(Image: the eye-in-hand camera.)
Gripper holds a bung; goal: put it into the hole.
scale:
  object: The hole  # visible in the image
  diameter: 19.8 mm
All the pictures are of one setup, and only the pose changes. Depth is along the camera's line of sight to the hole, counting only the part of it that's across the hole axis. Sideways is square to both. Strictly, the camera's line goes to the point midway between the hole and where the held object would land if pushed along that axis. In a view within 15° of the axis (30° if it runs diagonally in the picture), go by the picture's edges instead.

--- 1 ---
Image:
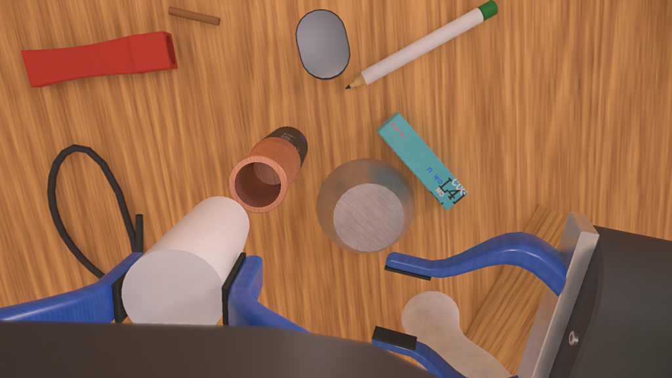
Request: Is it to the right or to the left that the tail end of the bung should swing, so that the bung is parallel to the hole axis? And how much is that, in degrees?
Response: 3° left
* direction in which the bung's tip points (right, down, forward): [-0.05, -0.24, 0.97]

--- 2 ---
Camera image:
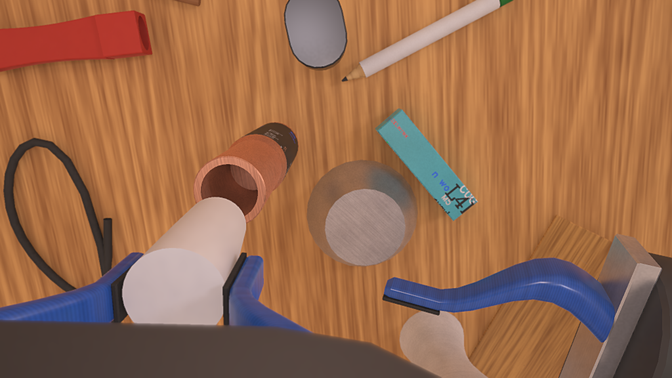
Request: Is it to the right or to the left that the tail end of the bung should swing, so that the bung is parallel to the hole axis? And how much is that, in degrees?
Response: 4° left
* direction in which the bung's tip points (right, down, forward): [-0.08, -0.23, 0.97]

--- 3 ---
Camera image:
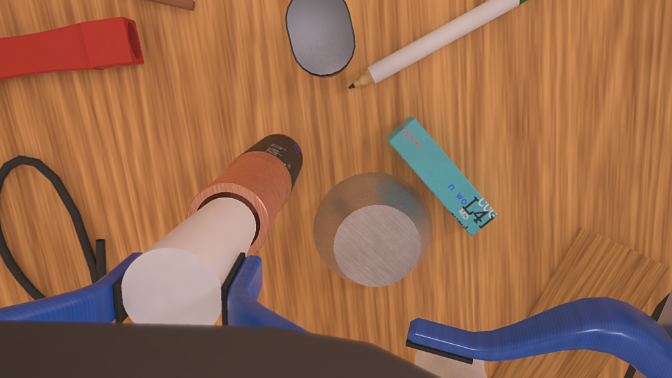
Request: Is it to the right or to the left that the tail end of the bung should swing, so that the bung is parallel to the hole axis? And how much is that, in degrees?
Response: 0°
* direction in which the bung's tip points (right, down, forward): [0.00, -0.23, 0.97]

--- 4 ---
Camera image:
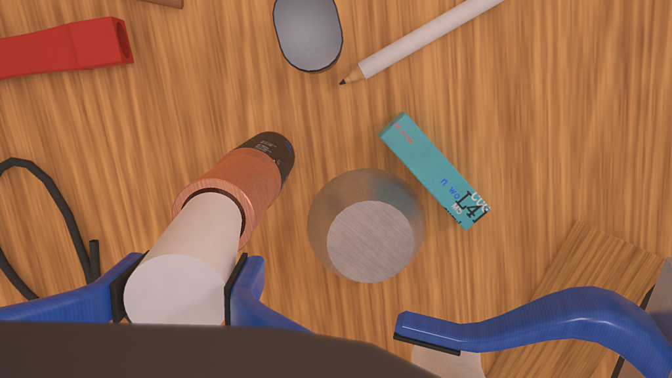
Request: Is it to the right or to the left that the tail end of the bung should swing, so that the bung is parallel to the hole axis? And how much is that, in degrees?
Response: 6° left
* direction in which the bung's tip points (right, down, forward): [-0.11, -0.28, 0.95]

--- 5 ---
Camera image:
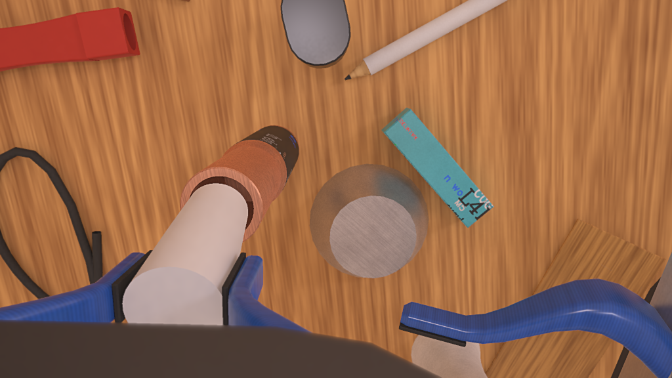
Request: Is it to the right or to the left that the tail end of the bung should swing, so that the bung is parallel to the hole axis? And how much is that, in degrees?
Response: 3° left
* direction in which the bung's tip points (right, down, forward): [-0.05, -0.39, 0.92]

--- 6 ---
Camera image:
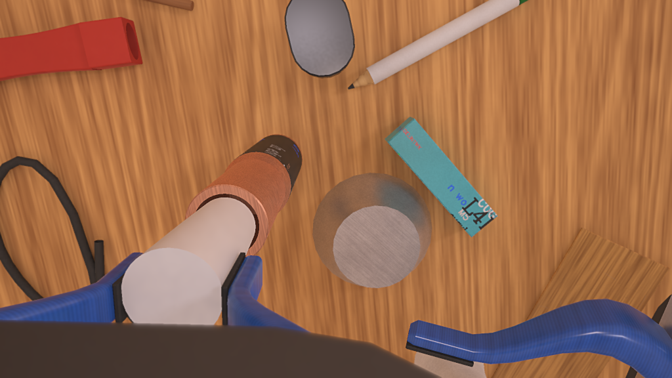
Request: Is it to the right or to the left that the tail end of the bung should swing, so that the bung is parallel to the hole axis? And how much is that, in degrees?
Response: 0°
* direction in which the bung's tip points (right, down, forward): [-0.01, -0.23, 0.97]

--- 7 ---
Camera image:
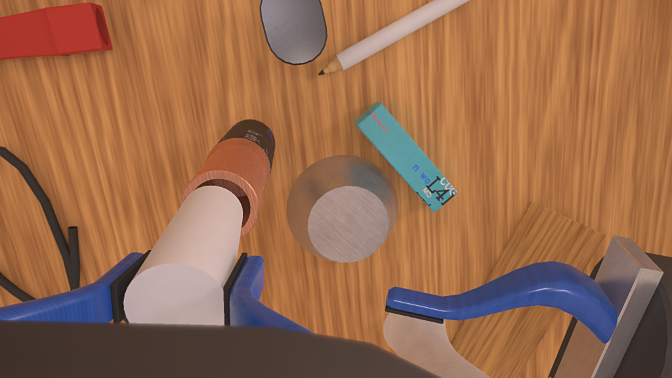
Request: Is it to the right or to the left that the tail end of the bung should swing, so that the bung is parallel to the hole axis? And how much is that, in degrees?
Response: 3° left
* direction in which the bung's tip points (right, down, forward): [-0.10, -0.36, 0.93]

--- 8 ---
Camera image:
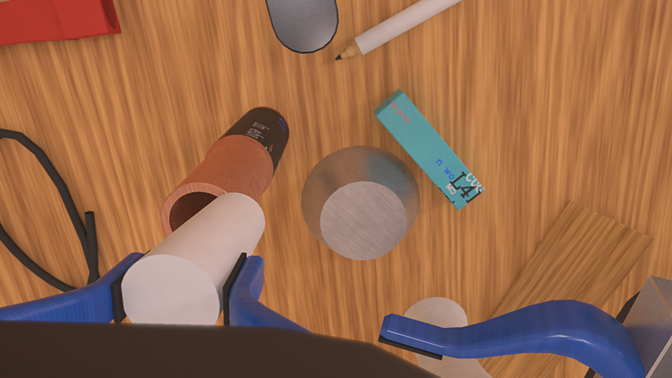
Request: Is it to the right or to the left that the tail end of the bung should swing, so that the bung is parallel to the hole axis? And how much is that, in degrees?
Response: 6° right
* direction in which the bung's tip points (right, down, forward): [0.08, -0.28, 0.96]
